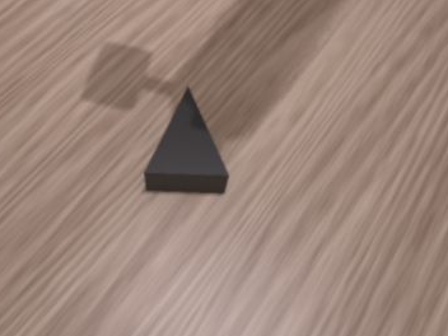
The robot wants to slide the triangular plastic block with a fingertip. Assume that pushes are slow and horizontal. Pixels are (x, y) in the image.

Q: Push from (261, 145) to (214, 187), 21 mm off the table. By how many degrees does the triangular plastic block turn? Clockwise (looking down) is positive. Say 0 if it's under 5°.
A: 29
